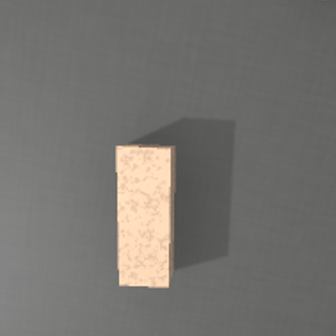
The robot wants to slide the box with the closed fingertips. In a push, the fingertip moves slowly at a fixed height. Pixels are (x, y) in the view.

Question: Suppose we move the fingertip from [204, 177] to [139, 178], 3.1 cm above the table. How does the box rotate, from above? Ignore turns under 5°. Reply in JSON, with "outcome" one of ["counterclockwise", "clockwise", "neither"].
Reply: {"outcome": "counterclockwise"}
